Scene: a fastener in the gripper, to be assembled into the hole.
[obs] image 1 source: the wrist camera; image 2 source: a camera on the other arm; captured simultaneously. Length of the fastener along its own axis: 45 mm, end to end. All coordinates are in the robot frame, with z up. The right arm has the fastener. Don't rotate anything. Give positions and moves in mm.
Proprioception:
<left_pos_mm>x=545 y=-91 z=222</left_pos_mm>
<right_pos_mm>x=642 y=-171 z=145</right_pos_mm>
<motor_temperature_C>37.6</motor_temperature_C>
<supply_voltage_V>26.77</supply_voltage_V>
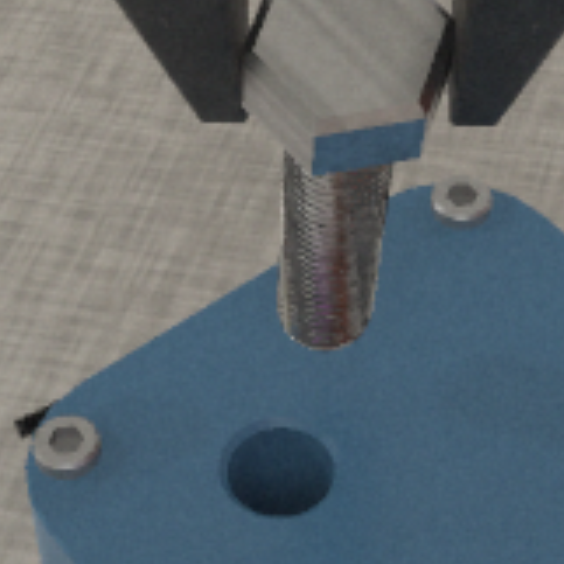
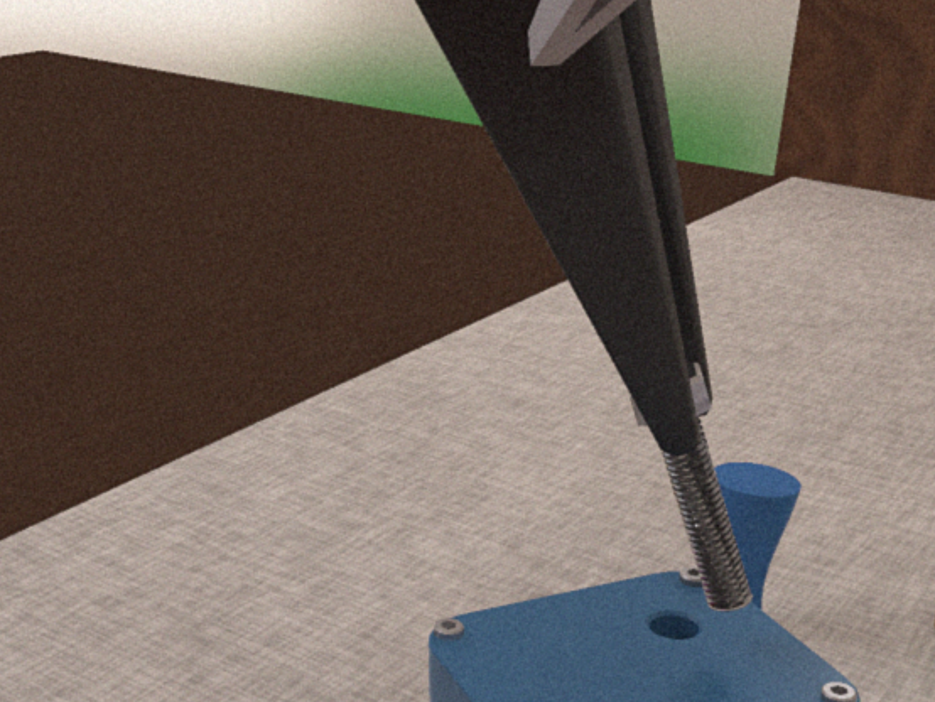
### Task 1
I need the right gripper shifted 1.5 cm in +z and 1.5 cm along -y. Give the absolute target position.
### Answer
x=642 y=-186 z=160
